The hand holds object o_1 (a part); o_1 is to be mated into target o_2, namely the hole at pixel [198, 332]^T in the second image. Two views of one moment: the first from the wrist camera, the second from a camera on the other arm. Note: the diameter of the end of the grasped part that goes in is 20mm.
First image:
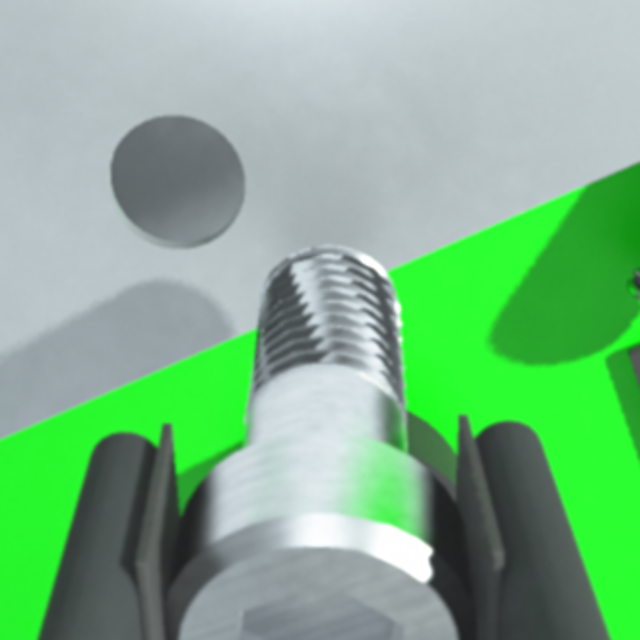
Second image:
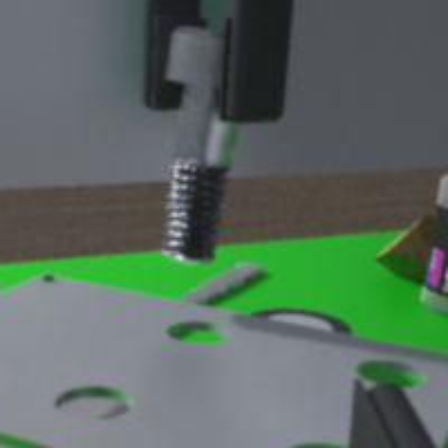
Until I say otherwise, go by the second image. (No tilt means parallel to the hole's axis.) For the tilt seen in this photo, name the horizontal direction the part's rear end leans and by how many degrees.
Right, 6°
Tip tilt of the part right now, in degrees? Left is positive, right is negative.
+6°
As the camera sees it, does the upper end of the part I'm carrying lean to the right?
Yes
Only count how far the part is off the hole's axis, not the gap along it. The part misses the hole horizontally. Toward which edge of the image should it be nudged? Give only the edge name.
right
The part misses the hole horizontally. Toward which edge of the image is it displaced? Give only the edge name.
left
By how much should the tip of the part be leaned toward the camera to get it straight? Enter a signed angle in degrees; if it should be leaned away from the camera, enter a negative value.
-3°
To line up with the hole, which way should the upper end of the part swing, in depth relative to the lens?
Toward the lens
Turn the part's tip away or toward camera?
away
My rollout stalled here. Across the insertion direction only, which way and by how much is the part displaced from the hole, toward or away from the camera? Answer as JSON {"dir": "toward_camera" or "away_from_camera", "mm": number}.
{"dir": "away_from_camera", "mm": 24.9}
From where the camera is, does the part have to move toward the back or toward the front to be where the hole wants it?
front
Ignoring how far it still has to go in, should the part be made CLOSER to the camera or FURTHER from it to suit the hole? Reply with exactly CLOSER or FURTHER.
CLOSER
